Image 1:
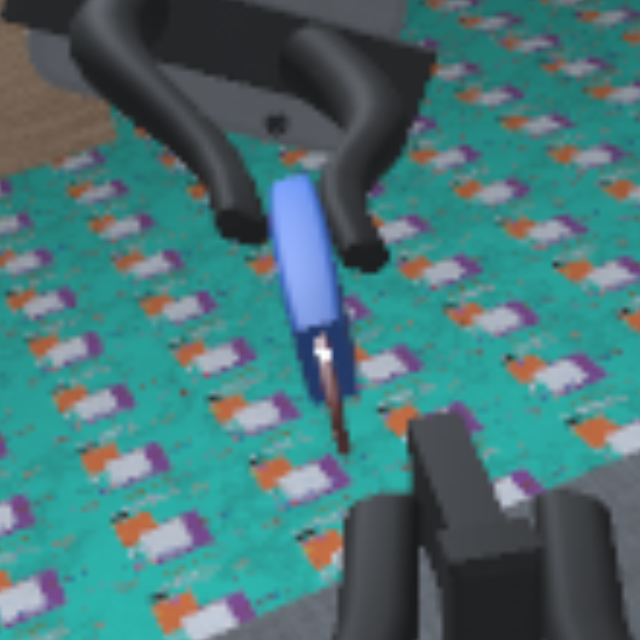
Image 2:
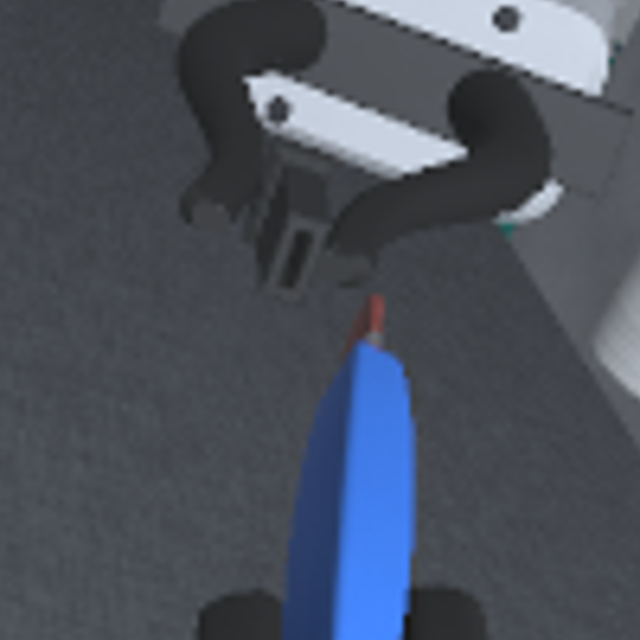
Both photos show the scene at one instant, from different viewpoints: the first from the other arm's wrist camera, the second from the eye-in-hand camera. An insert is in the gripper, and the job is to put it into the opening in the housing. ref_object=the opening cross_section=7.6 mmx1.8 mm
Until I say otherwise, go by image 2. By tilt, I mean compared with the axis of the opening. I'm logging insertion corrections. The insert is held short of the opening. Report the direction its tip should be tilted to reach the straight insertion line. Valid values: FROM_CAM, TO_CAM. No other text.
FROM_CAM

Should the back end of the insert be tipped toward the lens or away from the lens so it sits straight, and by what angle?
Toward the lens, 4°

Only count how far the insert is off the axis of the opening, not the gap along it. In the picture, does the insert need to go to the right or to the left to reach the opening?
It needs to go to the left.

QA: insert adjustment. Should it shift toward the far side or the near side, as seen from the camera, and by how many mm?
Near side, 4.4 mm

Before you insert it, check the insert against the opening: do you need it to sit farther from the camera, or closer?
Closer

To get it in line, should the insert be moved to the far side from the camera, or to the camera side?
To the camera side, 4.4 mm.

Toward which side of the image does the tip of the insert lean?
Right

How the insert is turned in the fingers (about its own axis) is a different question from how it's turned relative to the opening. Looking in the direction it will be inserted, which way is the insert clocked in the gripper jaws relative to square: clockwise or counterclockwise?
Clockwise

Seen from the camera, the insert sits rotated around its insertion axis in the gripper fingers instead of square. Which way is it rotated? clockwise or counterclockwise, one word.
clockwise

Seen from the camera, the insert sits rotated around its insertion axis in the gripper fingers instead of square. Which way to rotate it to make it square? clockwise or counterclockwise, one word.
counterclockwise

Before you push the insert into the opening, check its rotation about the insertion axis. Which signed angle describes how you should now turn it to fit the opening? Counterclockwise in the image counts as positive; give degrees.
+9°

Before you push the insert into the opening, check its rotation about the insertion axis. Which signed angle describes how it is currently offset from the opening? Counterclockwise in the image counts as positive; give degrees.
-9°
